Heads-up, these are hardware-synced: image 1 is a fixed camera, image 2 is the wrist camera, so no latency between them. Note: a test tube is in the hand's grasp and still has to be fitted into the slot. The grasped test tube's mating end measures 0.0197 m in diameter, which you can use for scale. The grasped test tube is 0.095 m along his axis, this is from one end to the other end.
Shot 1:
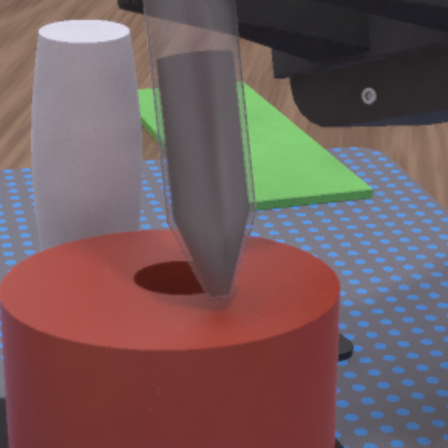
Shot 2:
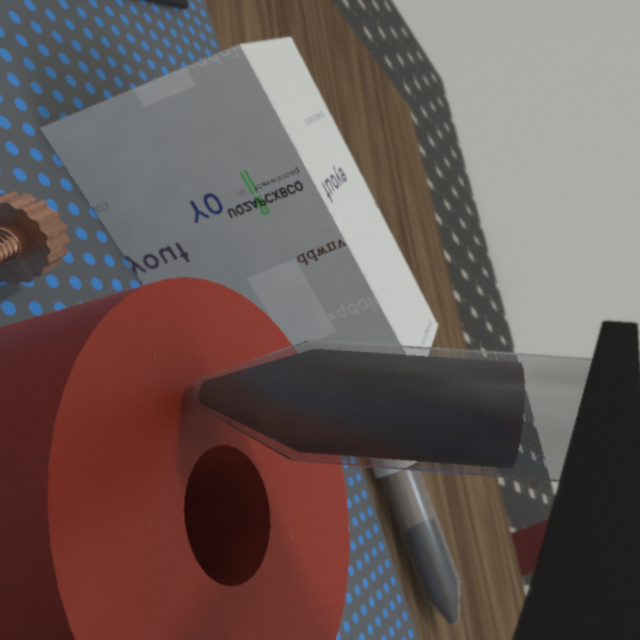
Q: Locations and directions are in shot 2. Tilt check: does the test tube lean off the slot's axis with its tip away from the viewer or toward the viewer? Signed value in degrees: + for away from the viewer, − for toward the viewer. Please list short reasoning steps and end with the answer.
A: If it were straight, the test tube would be seen about 57° from end-on
It's seen about 59° from end-on
Its rear end leans 59 - 57 = 2° away from the viewer, so its tip points toward the viewer
Answer: -2

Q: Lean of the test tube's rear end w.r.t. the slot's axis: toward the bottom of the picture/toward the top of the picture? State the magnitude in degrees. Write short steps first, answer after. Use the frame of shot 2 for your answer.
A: Tip at (201, 392)
50 mm back along its center line: (500, 413)
If it were straight, that would be at (488, 312)
The difference has a component of 100.4 px toward the bottom of the picture
At about 6.25 px/mm, that's 100.4 / 6.25 = 16.1 mm
Its rear end leans asin(16.1 / 50) = 19° that way, so its tip points toward the top of the picture
Answer: 19 deg down

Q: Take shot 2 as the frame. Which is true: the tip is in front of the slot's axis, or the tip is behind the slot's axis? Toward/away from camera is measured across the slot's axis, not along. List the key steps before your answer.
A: Shot 2: tip at (201, 392), slot at (230, 513)
Shot 1: tip at (220, 298), slot at (182, 277)
Let g be the gap along the axis, d the offset away from shot 2's camera, and s the offset downward in shot 2
s ≈ -20.7 mm
In shot 2 it looks -1.5 mm out along the axis: 0.84 g + 0.55 d + 0.05 s = -1.5
In shot 1 it looks 8.1 mm across the axis (right is positive): -0.98 d - 0.19 s = 8.1
Solving: g = 2.2 mm, d = -4.3 mm
Answer: In front

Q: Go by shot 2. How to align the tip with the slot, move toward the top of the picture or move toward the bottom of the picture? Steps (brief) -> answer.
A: Tip at (201, 392), slot at (230, 513)
Gap along the axis ≈ 2.1 mm
Pushed straight in, it lands at (190, 395)
Its miss has a component of 124.8 px toward the top of the picture
Scale that way ≈ 6.03 px/mm
Offset = 124.8 / 6.03 = 20.7 mm
Answer: Down
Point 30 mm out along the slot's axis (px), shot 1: (181, 152)
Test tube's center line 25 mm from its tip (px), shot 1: (208, 184)
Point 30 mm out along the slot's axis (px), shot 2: (398, 469)
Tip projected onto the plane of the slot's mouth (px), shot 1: (220, 307)

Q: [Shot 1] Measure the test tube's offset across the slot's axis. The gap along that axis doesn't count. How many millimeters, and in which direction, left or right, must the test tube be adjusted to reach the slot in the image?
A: 8.4 mm, left

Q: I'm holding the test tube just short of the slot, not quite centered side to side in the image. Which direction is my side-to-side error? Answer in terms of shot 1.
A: Rightward.

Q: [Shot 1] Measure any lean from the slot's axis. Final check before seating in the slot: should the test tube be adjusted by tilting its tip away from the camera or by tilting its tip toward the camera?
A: It should be adjusted by tilting its tip 18° away from the camera.

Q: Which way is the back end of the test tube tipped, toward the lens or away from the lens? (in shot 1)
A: Away from the lens
